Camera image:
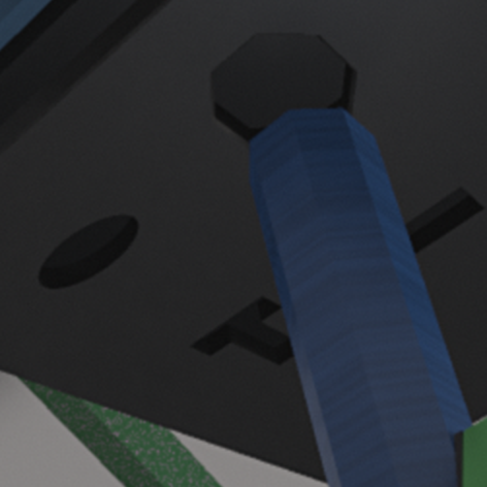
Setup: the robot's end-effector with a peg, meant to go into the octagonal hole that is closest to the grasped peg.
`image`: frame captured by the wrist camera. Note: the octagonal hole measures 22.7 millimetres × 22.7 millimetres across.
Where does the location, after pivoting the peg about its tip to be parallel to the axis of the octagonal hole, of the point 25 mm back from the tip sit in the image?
[343, 273]
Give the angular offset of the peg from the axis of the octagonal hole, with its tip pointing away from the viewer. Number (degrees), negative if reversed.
1
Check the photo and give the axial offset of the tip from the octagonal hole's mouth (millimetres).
11.8
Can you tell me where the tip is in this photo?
[310, 153]
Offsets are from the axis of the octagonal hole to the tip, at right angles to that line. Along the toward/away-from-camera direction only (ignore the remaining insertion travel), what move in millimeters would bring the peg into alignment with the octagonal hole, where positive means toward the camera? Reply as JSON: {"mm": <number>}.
{"mm": 1.5}
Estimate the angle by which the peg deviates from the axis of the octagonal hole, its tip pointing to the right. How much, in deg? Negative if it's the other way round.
-1
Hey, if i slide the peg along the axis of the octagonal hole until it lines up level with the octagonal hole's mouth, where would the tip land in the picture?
[296, 101]
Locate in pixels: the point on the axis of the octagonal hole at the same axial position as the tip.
[298, 149]
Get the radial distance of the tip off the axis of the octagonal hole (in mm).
2.3
